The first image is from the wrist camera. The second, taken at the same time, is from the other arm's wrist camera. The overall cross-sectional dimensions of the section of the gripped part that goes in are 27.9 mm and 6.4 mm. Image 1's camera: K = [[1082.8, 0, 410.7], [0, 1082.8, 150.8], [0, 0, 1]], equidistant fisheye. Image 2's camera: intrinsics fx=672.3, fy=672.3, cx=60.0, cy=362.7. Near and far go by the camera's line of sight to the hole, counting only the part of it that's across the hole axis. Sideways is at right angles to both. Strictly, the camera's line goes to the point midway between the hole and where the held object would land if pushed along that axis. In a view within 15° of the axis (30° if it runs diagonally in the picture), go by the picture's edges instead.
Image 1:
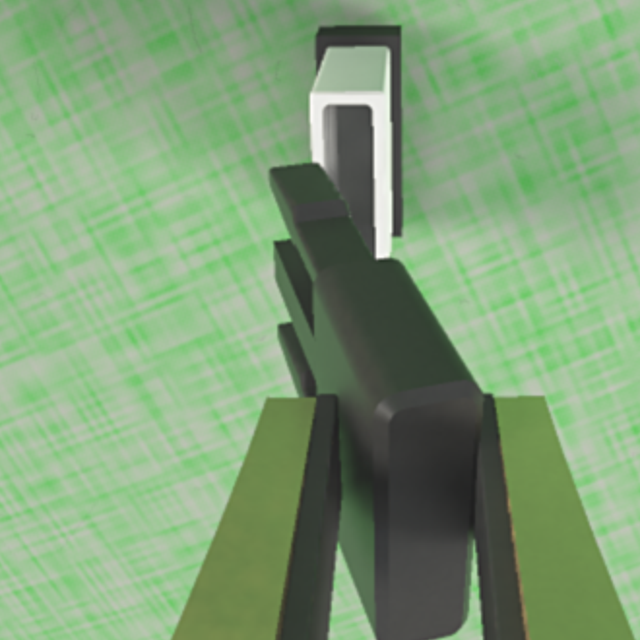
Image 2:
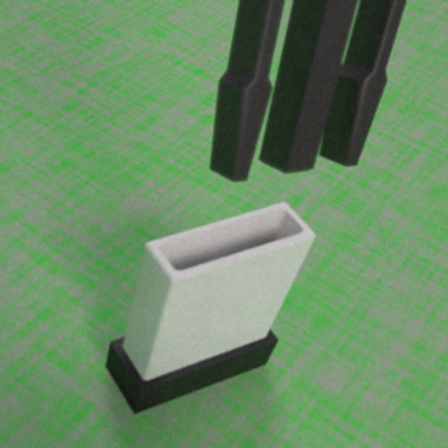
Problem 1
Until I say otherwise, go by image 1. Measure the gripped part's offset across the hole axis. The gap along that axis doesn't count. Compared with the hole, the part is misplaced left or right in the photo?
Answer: Left
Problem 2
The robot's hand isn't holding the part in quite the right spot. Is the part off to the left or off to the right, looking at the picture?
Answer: It's off to the left.
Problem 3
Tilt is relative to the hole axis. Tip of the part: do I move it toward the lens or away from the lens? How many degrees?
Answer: Away from the lens, 4°
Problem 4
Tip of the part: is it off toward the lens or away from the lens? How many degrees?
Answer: Toward the lens, 4°
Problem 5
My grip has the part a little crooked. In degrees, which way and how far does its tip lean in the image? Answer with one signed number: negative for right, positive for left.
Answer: 19°
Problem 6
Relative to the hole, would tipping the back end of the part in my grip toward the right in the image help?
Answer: No
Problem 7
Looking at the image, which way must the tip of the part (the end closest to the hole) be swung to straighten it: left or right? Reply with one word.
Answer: right
